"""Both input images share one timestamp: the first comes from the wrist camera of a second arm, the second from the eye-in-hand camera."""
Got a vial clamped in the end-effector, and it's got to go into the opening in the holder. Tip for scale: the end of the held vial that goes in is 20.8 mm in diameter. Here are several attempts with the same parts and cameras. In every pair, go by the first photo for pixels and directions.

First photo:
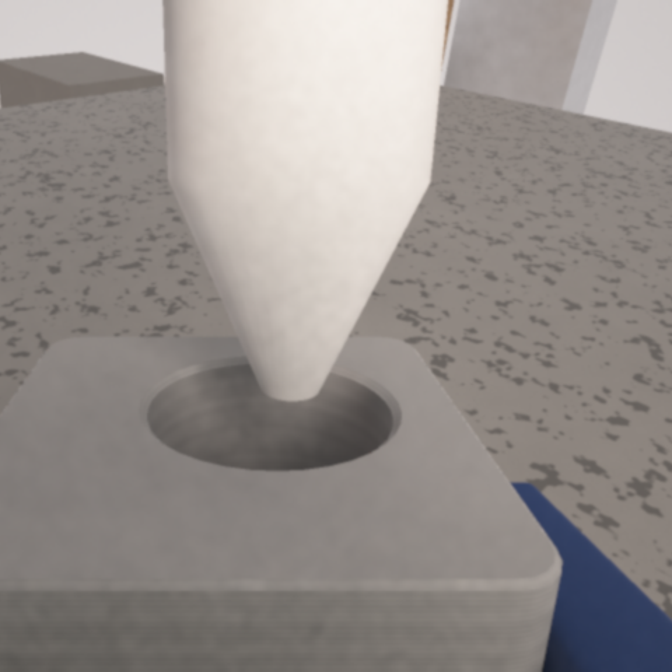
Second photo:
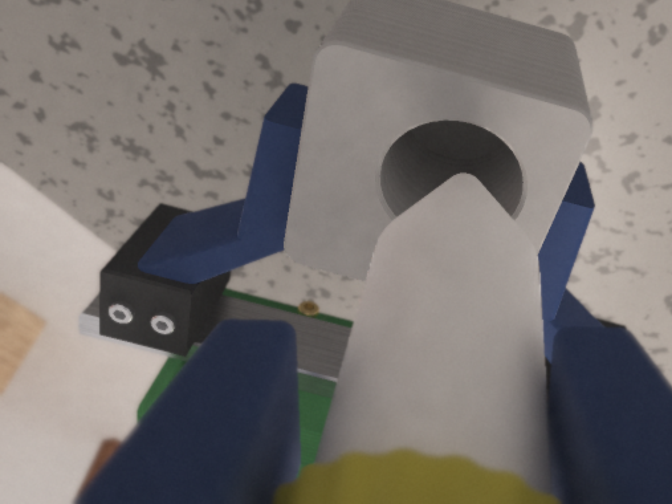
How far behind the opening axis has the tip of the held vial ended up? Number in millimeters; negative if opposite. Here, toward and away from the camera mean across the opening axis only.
1.2

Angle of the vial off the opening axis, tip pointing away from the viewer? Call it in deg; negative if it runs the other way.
0
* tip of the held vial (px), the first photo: (290, 388)
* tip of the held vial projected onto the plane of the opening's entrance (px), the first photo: (289, 398)

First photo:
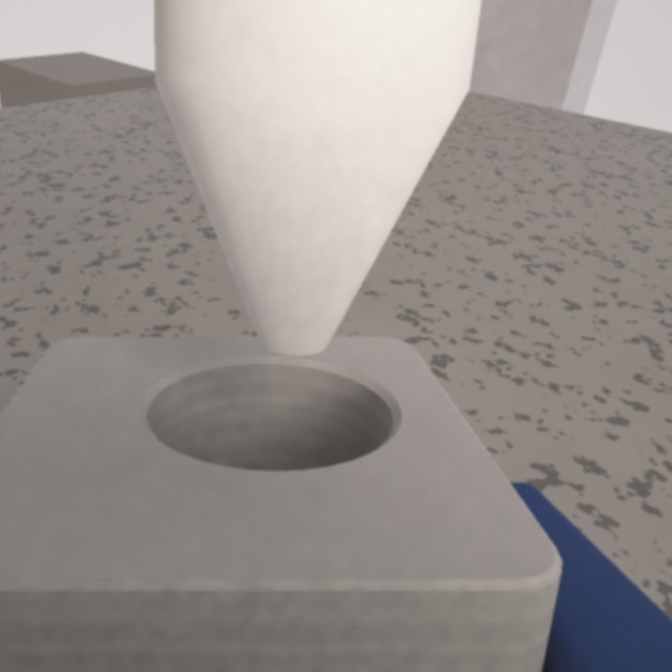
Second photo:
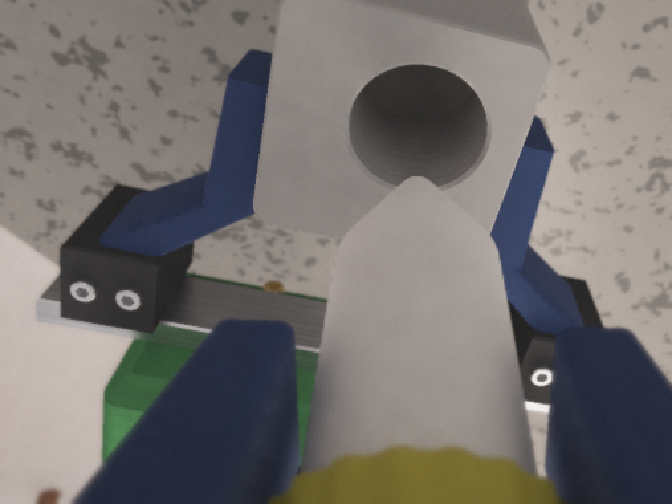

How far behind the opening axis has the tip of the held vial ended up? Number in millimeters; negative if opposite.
-5.6

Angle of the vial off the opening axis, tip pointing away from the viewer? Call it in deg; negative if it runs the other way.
0
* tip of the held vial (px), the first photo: (293, 342)
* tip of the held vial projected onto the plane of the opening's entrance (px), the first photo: (290, 433)
